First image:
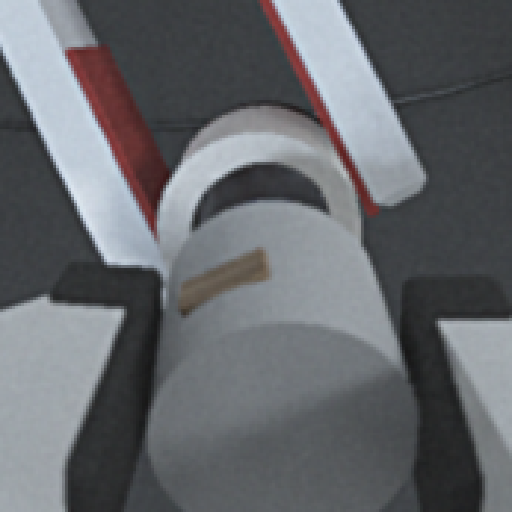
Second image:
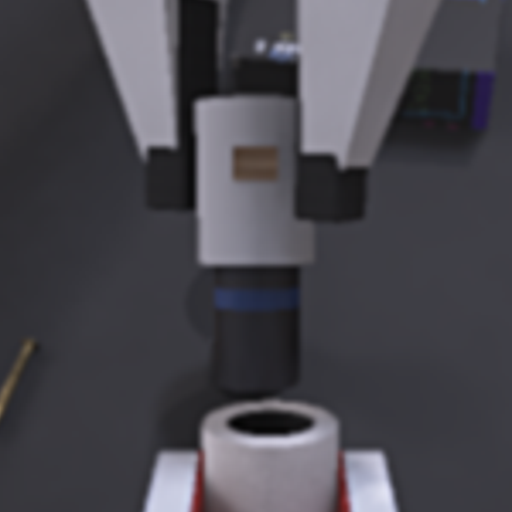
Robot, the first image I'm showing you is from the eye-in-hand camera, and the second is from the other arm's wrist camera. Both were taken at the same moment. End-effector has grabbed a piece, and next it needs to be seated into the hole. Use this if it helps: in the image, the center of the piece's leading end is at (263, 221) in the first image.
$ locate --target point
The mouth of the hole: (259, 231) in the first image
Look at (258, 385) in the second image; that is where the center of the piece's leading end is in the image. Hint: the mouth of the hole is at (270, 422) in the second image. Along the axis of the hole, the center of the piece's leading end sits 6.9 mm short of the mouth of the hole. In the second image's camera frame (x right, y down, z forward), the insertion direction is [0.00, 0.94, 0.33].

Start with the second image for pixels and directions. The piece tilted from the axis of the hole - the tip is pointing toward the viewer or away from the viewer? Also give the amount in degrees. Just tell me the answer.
7 degrees toward
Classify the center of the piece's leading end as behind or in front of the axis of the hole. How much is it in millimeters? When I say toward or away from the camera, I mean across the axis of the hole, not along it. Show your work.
The second image: tip at (258, 385), hole at (270, 422)
The first image: tip at (263, 221), hole at (259, 231)
Let g be the gap along the axis, d the offset away from the second image's camera, and s the offset to the right in the second image
s ≈ -1.9 mm
In the second image it looks 5.8 mm out along the axis: 0.95 g + 0.33 d = 5.8
In the first image it looks -1.1 mm out along the axis: 0.25 g + 0.8 d + 0.54 s = -1.1
Solving: g = 6.9 mm, d = -2.2 mm
So: 2.2 mm in front
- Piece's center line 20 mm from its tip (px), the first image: (271, 304)
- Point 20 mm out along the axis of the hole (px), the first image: (251, 289)
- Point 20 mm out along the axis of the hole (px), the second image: (270, 297)
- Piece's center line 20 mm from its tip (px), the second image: (256, 252)
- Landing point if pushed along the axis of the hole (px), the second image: (258, 427)
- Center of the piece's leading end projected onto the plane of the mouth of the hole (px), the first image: (265, 205)
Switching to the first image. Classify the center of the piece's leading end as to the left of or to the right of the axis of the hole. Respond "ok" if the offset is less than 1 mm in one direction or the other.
ok
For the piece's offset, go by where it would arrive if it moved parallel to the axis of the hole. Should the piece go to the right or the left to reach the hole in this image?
The left
